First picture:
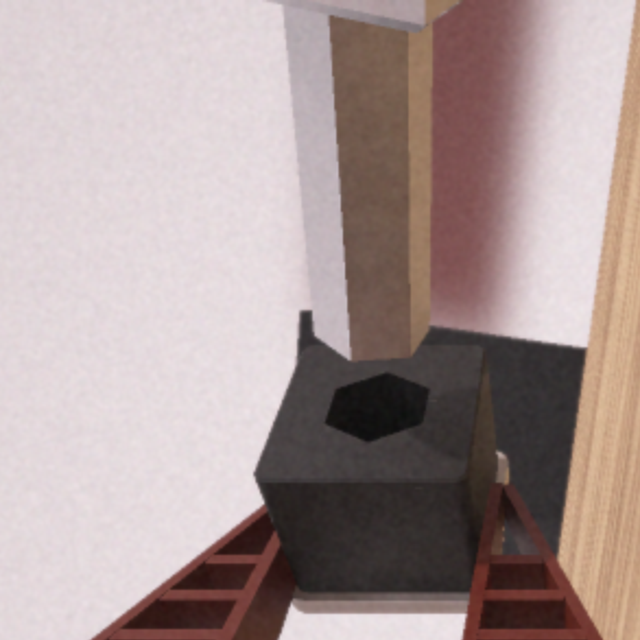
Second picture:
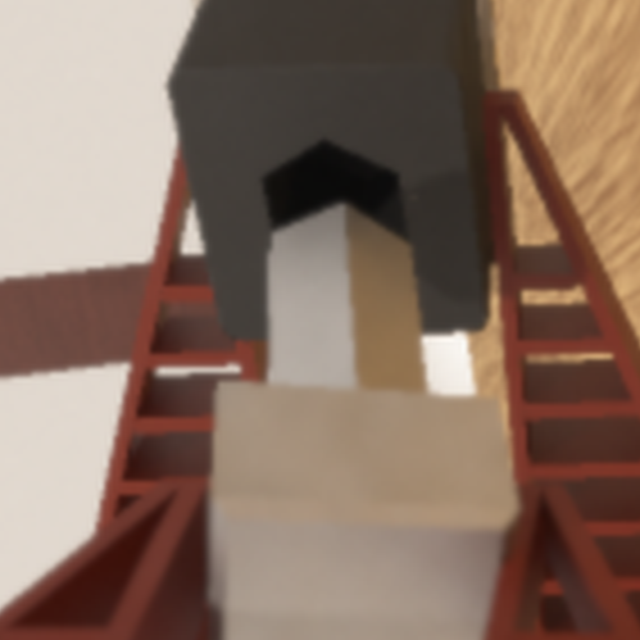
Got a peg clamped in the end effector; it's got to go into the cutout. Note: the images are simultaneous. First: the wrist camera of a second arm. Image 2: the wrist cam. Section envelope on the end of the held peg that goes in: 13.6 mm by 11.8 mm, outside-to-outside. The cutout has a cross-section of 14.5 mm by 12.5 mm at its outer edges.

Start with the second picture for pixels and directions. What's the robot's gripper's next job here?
Swing the peg's tail end 6° to the left and 6° further from the camera, pivoting on its tip. Twist it 11° anticlockwise, as seen from its tail end. Move the peg 0.0015 m to the left. Then guide it straight in.
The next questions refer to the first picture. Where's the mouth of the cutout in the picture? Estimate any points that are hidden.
x=378, y=405
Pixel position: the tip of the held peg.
x=373, y=332
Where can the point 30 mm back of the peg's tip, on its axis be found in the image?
x=361, y=61
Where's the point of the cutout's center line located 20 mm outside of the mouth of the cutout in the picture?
x=346, y=267
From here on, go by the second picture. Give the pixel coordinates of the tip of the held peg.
x=339, y=274
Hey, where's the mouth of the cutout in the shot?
x=335, y=210
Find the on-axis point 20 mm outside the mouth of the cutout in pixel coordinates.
x=310, y=324
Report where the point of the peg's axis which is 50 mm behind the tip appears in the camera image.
x=359, y=612
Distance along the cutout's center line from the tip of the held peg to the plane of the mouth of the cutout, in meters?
0.0115 m
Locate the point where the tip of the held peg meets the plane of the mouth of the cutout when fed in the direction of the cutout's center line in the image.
x=352, y=212
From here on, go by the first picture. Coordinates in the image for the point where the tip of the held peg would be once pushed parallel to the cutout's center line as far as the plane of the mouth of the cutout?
x=389, y=406
